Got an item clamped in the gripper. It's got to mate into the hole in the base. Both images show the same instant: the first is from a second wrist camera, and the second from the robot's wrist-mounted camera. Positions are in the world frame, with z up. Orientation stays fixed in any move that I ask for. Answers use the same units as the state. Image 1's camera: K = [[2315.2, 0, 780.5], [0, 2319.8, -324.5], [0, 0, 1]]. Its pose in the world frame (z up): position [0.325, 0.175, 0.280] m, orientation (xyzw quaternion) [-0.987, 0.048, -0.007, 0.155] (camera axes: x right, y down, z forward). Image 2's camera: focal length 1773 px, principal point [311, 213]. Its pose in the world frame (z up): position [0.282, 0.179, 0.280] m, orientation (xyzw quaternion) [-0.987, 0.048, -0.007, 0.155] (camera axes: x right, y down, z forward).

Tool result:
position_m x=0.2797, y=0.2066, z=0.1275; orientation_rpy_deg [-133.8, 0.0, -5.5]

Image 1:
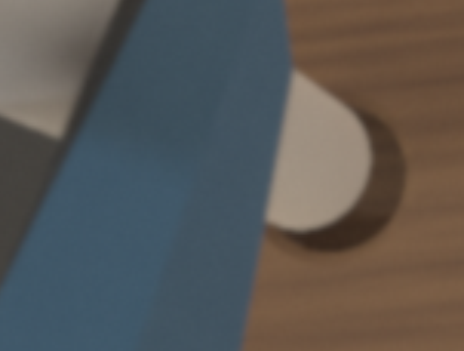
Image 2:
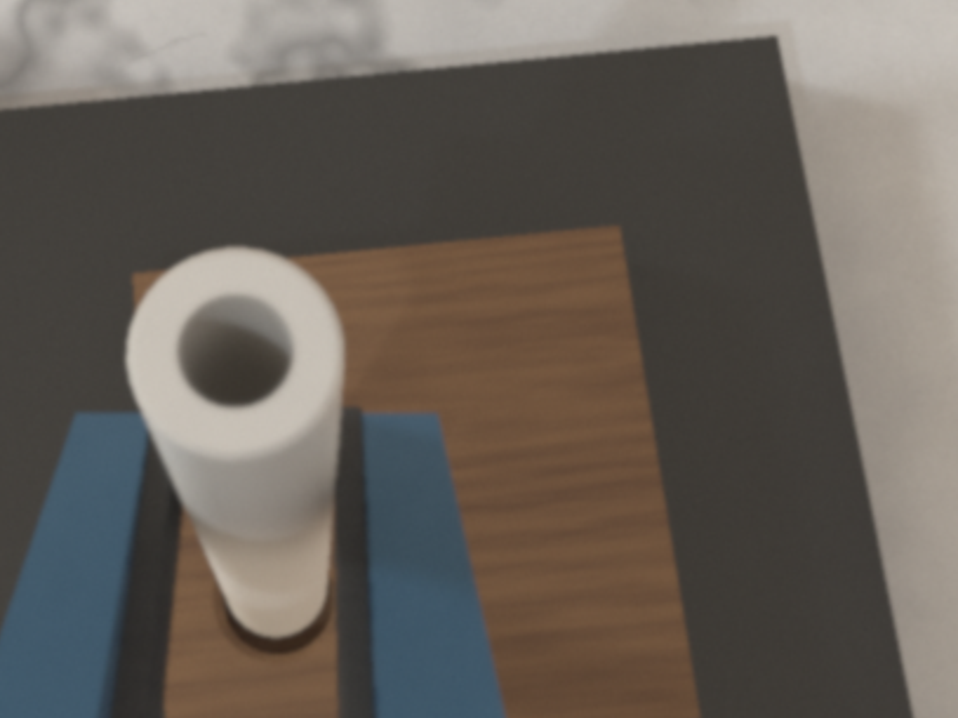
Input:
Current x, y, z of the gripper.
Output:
x=0.2797, y=0.2066, z=0.1275
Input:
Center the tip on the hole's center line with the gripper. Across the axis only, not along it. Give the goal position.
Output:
x=0.2797, y=0.2066, z=0.1275
